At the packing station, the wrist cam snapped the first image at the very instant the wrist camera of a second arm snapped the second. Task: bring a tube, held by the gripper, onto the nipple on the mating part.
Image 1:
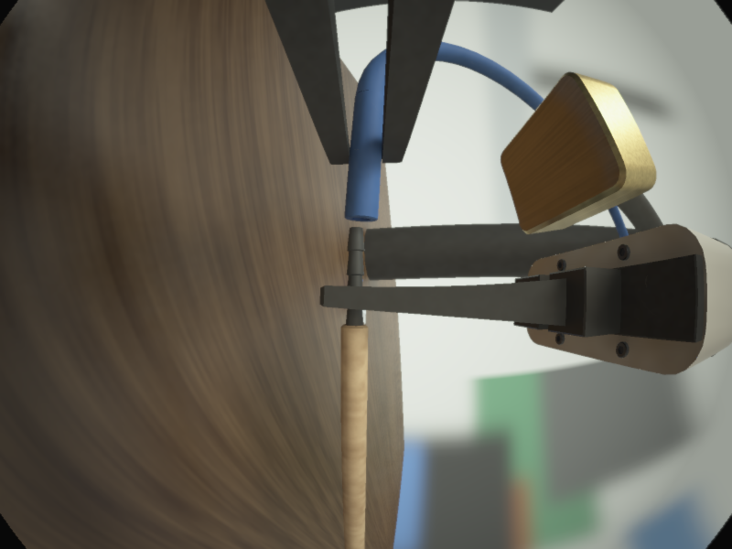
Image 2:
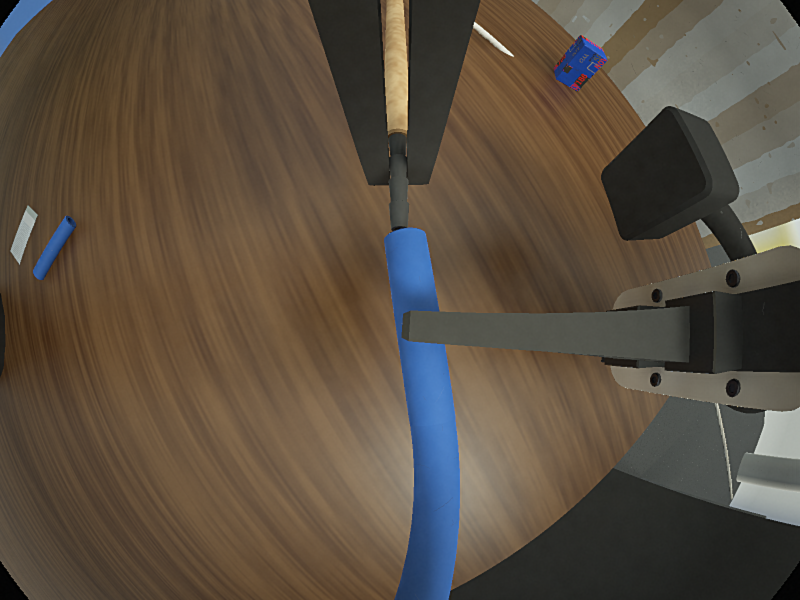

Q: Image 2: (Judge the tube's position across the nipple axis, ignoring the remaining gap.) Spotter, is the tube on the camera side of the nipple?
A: Yes

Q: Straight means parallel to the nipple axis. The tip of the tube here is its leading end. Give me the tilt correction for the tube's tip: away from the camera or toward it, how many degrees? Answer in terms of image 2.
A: Toward the camera, 3°

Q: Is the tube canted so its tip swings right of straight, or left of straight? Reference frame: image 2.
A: Left

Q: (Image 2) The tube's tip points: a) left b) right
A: a

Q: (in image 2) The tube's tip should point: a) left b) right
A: b

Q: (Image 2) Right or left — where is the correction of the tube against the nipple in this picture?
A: Left

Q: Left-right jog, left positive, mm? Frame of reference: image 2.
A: 1.1 mm

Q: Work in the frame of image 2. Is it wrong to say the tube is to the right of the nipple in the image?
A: No
